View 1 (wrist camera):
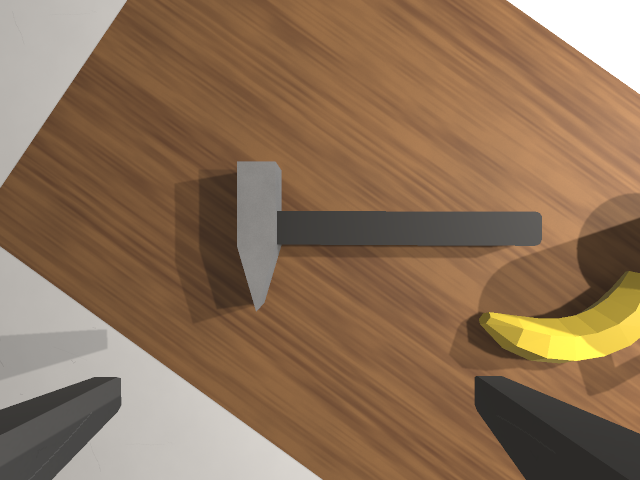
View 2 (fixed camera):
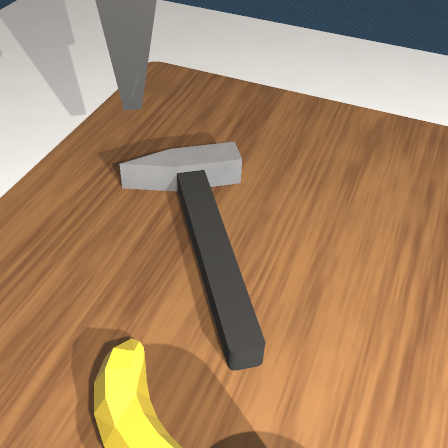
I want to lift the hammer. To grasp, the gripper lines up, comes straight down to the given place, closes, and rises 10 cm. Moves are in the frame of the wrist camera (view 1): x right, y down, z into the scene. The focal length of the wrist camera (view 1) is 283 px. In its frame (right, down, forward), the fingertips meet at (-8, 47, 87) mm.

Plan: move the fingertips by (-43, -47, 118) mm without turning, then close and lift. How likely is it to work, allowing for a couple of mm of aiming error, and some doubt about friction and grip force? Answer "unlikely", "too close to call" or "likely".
likely
